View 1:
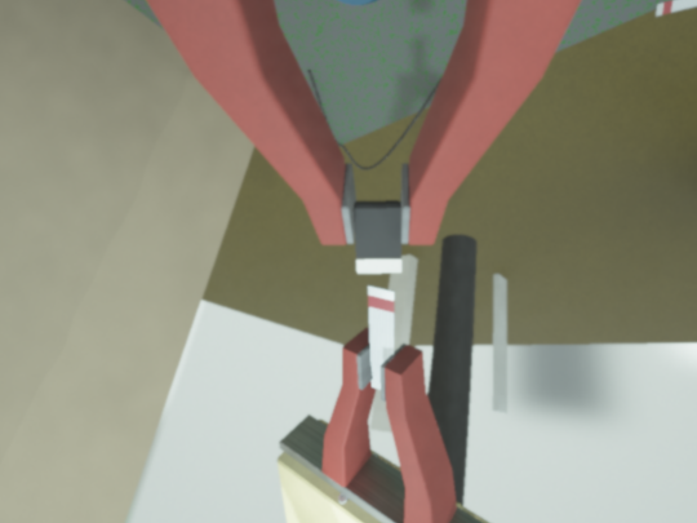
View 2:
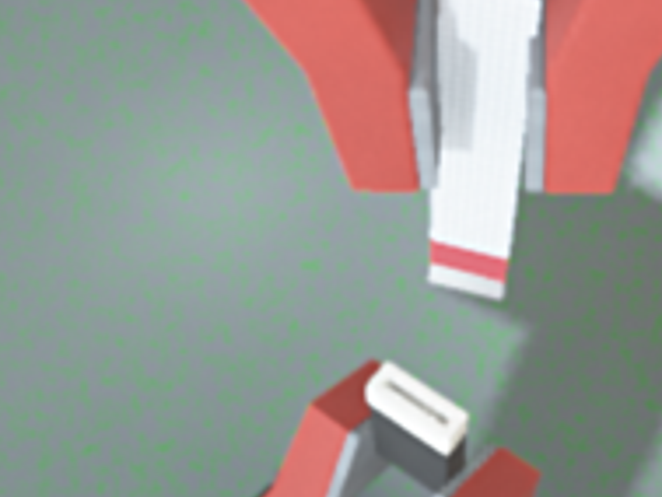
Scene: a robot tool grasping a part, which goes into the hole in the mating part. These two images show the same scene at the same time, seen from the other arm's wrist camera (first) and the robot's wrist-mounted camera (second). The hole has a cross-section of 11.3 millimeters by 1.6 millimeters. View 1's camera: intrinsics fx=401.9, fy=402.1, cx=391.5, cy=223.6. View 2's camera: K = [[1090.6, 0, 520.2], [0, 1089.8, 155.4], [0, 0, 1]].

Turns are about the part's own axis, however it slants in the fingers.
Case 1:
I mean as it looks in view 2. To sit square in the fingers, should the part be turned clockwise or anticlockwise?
anticlockwise
